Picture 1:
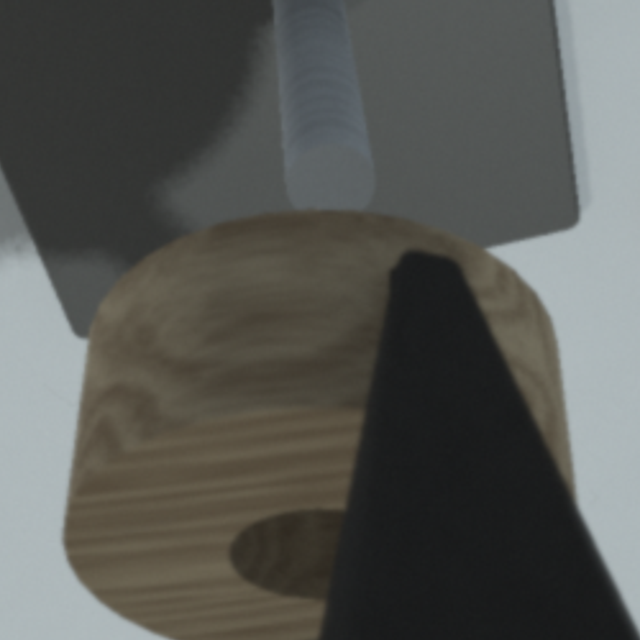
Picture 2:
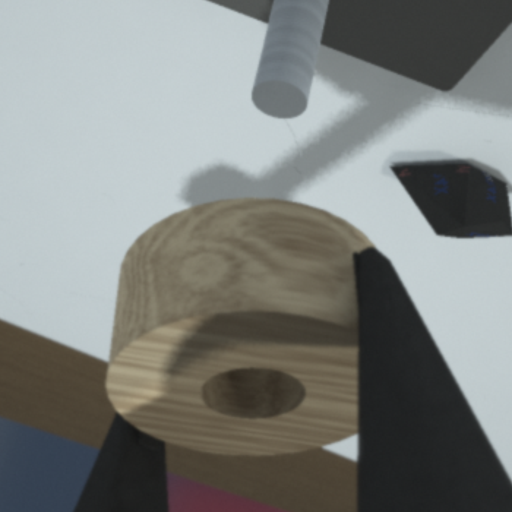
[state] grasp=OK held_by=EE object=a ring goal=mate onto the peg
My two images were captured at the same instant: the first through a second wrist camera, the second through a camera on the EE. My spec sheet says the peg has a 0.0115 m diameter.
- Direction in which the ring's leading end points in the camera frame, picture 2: [0.00, -0.82, 0.57]
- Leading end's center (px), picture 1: (322, 371)

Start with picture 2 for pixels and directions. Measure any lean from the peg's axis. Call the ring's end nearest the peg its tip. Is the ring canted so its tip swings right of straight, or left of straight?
Left

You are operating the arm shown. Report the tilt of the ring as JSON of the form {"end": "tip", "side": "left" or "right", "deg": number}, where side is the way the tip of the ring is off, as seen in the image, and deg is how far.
{"end": "tip", "side": "left", "deg": 10}
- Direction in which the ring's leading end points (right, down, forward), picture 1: [0.00, -0.82, 0.57]
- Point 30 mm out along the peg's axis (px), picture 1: (347, 317)
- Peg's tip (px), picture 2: (279, 100)
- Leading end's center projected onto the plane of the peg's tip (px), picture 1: (304, 179)
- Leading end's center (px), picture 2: (252, 289)

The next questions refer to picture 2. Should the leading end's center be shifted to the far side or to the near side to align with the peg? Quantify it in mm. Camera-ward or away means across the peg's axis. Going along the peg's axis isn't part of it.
Near side, 2.1 mm

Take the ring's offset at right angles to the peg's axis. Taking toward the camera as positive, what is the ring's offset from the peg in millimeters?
-2.1 mm
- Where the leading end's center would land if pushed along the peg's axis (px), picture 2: (291, 109)
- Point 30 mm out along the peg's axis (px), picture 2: (250, 228)

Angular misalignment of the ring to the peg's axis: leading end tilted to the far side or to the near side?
Far side

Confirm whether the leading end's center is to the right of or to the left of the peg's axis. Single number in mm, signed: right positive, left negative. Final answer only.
2.7
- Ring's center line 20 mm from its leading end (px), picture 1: (322, 539)
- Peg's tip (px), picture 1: (330, 184)
